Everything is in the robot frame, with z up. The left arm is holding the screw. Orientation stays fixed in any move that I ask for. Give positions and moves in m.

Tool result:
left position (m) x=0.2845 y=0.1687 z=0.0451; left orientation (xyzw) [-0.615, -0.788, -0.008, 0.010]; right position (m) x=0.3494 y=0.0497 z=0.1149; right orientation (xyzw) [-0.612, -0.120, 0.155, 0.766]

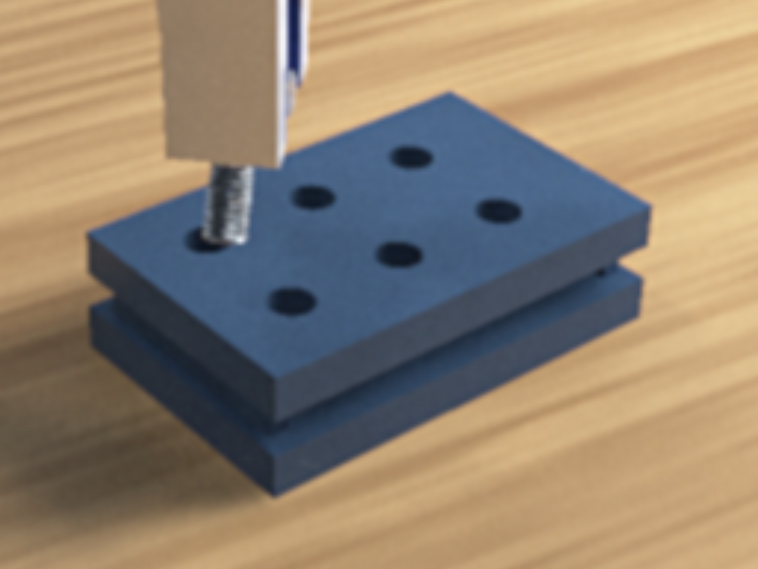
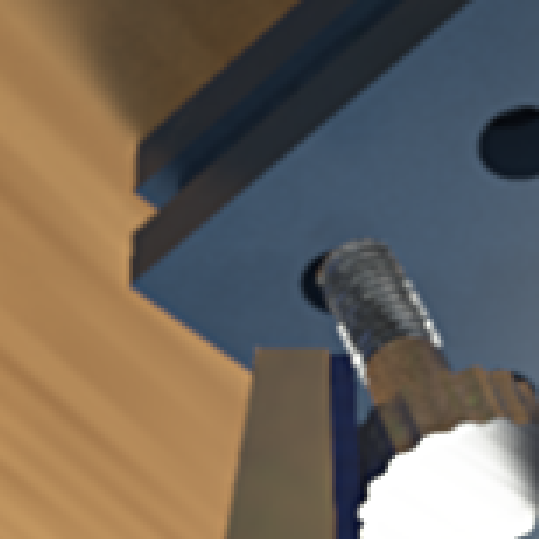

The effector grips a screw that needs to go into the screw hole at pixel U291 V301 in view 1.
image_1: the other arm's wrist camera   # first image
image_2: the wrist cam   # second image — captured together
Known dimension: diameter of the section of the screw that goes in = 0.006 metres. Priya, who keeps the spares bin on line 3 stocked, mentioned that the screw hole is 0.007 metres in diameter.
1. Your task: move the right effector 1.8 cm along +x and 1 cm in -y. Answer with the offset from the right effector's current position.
x=0.0180 y=-0.0100 z=0.0000

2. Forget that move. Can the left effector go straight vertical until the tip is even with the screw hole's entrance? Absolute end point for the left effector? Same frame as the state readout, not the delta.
x=0.2845 y=0.1687 z=0.0359
